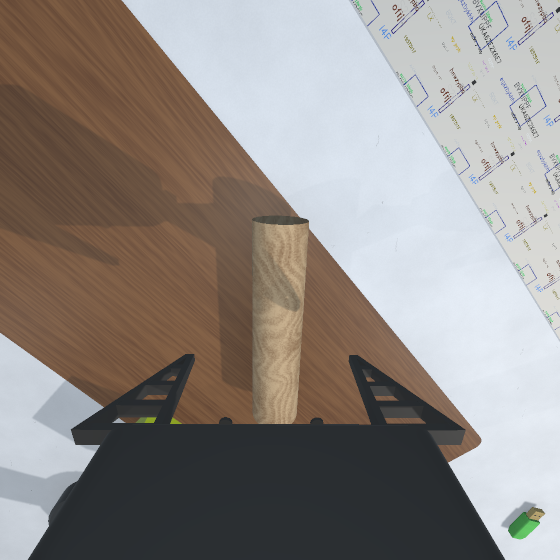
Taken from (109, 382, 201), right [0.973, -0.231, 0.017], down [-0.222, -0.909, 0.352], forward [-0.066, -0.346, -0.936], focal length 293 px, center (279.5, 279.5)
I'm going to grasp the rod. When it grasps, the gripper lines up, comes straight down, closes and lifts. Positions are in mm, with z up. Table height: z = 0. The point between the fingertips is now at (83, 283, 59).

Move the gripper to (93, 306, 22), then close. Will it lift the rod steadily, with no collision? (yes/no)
yes

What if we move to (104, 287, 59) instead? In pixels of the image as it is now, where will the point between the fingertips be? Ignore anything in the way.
(306, 345)
